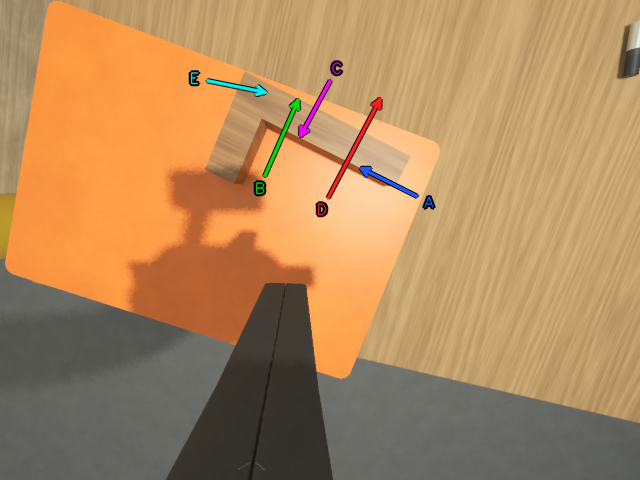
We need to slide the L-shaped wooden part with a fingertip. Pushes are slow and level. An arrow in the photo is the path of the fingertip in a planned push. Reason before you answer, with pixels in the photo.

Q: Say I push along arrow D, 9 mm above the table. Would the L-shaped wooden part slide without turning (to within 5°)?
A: Center of mass: (298, 137)
Path: (328, 197) to (379, 99)
Looking along the push, its line passes 50 mm right of the center of mass.
Pushing on the right turns it counterclockwise.
Answer: No.
